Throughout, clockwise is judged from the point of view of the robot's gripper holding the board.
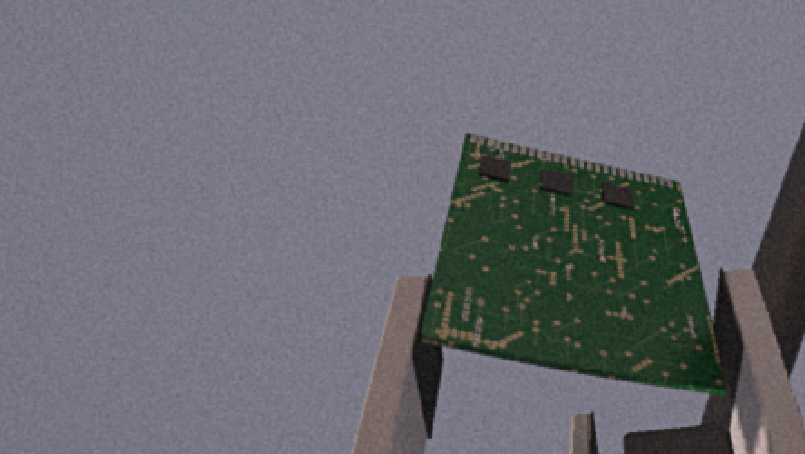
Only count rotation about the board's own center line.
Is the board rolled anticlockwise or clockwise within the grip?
Clockwise
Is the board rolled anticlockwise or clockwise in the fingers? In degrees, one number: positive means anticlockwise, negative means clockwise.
-16
